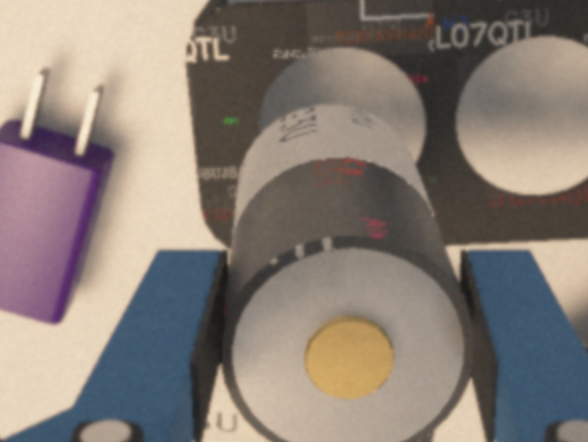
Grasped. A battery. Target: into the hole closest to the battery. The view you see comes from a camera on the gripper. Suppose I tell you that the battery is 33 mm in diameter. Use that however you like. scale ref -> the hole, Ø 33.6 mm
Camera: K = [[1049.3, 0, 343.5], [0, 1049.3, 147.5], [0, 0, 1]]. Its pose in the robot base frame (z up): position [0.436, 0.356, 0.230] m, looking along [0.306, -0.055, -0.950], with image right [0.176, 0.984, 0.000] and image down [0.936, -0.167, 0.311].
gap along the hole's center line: 20.4 mm
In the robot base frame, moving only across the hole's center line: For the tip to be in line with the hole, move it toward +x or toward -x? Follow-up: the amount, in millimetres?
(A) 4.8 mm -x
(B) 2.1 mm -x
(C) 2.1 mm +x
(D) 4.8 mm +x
A
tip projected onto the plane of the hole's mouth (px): (330, 155)
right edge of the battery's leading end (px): (417, 190)
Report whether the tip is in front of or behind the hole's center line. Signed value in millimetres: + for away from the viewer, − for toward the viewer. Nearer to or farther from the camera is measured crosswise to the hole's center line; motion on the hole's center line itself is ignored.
5.4
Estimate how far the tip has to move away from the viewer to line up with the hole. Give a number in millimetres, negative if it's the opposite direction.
-5.4
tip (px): (328, 190)
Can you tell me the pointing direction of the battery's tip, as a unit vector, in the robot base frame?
[-0.01, -0.06, -1.00]
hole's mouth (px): (342, 130)
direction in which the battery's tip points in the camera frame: [-0.06, -0.31, 0.95]
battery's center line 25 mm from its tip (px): (335, 244)
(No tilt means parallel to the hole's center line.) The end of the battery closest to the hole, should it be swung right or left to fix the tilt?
It should be swung right.
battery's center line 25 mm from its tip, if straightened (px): (326, 244)
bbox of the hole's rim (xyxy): [258, 48, 425, 207]
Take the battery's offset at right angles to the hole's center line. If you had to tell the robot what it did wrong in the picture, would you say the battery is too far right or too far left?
I'd say it's too far left.
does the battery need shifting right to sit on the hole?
yes
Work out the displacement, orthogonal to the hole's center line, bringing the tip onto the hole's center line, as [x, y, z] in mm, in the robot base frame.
[-4.8, 3.3, 0.0]
